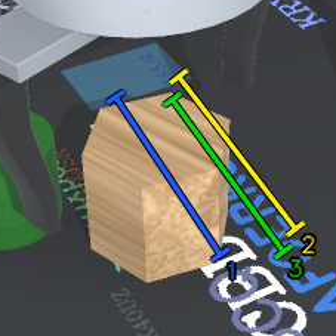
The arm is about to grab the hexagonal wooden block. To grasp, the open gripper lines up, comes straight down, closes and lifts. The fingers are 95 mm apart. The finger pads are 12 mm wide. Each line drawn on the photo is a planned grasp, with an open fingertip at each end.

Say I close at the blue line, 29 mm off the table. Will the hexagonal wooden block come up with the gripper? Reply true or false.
true
